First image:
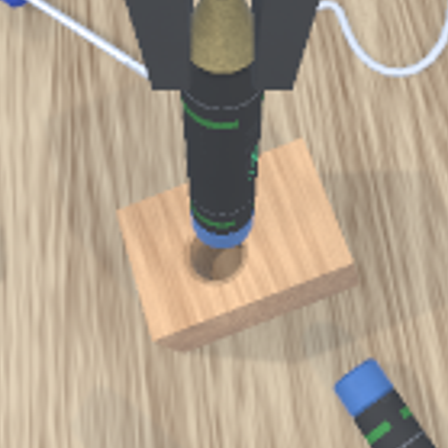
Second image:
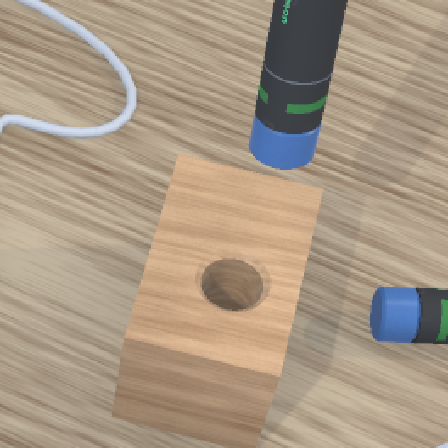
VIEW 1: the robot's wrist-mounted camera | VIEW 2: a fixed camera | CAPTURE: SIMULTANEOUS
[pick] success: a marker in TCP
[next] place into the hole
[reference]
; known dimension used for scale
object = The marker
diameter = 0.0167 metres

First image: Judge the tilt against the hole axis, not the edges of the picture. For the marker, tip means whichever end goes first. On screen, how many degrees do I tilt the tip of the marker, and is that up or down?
7°, up
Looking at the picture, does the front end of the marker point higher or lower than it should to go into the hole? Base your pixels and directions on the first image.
lower
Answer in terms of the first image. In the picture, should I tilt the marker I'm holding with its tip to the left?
No
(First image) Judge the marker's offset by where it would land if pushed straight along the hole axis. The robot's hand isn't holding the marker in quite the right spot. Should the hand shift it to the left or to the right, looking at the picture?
It should shift it to the left.
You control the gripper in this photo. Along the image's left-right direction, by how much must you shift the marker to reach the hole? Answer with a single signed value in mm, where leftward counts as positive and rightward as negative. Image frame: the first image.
+10.5 mm
